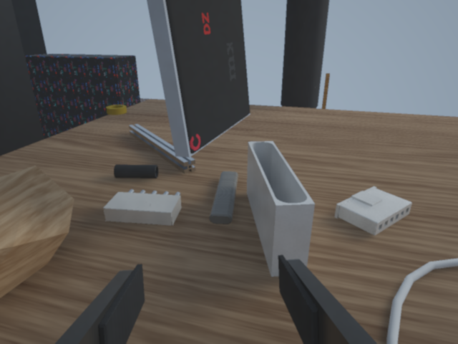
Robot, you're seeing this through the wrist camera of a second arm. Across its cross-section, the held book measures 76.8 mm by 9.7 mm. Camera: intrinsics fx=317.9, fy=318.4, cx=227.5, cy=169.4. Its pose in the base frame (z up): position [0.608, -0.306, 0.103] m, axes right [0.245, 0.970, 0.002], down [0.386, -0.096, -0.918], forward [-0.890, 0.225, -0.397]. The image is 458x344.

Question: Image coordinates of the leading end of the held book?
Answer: (219, 131)
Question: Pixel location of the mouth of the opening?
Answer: (274, 165)
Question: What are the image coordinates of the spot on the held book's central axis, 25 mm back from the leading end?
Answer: (213, 86)
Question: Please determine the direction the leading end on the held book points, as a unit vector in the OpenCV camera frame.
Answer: [0.11, 0.91, 0.40]
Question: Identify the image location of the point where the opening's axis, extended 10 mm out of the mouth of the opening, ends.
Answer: (275, 148)
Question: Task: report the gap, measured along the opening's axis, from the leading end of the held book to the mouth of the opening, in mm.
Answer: 14
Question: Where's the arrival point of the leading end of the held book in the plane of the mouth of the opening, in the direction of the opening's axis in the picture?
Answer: (219, 154)
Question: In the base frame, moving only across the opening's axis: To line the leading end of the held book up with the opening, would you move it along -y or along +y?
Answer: +y
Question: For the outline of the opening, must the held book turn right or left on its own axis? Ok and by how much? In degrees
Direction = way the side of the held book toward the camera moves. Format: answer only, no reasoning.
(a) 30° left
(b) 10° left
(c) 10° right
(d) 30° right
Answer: d
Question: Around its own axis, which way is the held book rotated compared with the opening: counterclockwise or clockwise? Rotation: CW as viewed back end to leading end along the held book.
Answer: Clockwise
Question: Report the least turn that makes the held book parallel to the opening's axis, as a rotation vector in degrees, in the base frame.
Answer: [-6, 1, 0]
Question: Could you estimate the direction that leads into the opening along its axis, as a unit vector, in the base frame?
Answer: [0.00, 0.00, -1.00]
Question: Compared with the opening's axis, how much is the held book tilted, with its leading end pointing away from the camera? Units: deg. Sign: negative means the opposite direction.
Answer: +1
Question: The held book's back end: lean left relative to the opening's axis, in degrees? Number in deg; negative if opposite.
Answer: +6
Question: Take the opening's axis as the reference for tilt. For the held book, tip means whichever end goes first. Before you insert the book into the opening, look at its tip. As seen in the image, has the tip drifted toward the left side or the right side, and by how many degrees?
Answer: The right side, 6 degrees
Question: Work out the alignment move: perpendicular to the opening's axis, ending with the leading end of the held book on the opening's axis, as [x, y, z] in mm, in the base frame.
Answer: [23.2, 24.7, 0.0]
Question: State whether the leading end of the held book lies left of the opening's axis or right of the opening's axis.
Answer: Left
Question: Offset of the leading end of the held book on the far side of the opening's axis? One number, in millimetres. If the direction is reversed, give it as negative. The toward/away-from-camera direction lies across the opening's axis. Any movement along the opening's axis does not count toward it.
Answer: +15
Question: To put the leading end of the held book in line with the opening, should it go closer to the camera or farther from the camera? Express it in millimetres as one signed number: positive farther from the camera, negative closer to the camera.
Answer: -15
